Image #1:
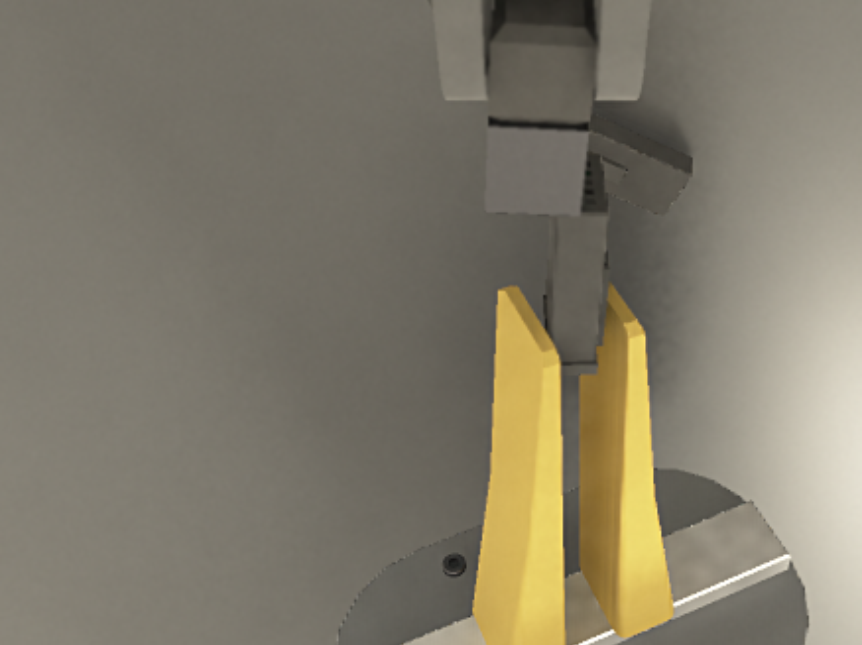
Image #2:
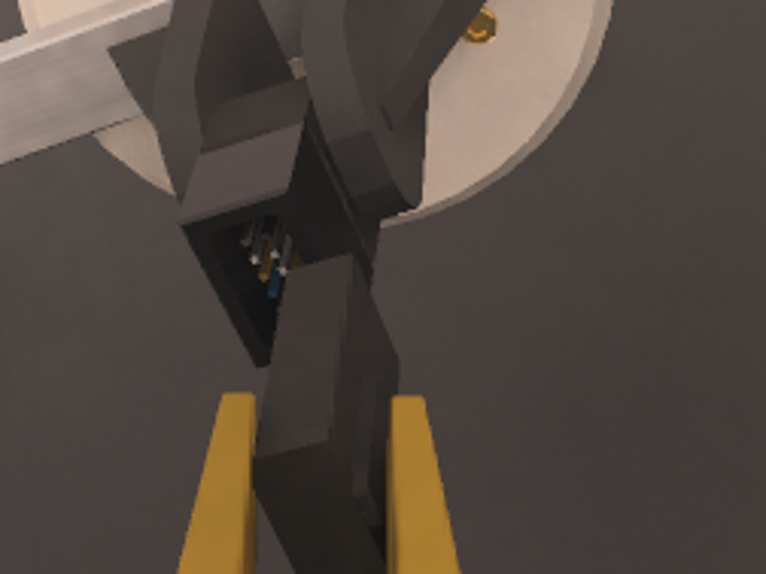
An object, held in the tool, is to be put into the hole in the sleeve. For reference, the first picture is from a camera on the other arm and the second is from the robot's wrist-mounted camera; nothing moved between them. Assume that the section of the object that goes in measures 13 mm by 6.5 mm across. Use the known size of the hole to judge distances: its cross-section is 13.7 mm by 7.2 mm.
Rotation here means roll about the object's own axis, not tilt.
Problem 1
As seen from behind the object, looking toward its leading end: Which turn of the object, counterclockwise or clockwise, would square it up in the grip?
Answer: Clockwise

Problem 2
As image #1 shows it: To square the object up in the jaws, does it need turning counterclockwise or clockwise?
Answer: Counterclockwise

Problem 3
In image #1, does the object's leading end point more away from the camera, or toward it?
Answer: Toward

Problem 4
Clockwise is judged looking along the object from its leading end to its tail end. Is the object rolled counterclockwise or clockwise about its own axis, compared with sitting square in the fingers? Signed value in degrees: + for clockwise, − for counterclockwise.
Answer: +22
